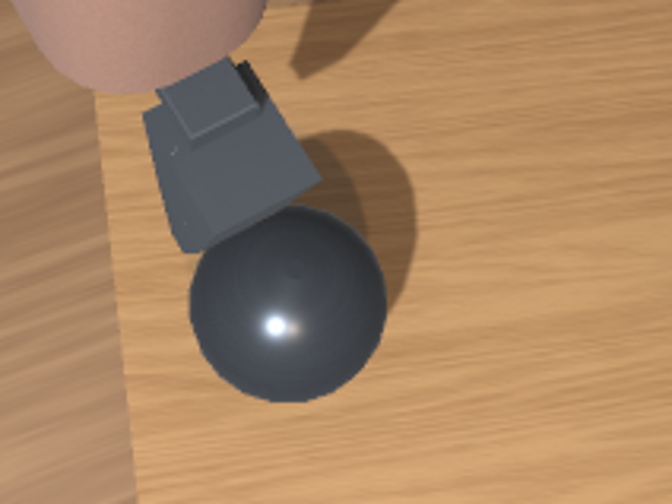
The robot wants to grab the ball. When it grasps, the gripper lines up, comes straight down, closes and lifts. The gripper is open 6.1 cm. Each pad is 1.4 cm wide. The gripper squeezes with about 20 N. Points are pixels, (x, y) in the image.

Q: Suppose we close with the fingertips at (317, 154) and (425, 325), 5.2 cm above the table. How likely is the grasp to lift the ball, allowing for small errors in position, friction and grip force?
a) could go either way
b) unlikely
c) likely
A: b
